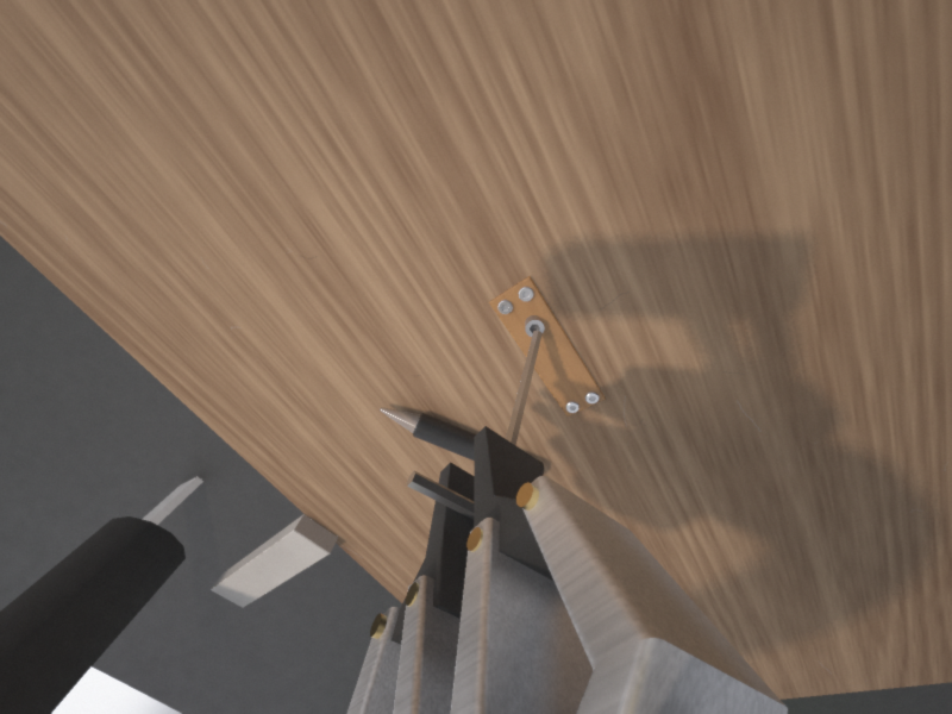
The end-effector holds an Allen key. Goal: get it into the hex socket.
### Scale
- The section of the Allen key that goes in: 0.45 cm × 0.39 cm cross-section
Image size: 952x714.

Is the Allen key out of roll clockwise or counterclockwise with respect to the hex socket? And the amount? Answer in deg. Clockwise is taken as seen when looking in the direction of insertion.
Unclear from this view: probably between 6° clockwise and 24° counterclockwise. A closer look or another angle would help.
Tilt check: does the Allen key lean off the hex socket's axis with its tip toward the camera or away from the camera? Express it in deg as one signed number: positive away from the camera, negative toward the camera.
-19
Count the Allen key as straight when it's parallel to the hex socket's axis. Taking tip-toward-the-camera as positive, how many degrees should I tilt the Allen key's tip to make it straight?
-19 degrees
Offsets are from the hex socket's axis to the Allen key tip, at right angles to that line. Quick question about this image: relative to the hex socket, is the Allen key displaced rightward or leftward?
It's displaced rightward.
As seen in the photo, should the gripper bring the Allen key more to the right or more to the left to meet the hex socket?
It should bring it more to the left.
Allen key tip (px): (537, 333)
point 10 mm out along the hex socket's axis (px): (536, 337)
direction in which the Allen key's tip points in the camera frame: [0.29, -0.74, 0.61]
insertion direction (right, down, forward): [0.09, -0.44, 0.89]
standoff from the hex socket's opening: 2.7 mm
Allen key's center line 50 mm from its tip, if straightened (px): (550, 396)
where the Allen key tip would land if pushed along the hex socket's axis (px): (537, 330)
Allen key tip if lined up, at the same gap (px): (535, 331)
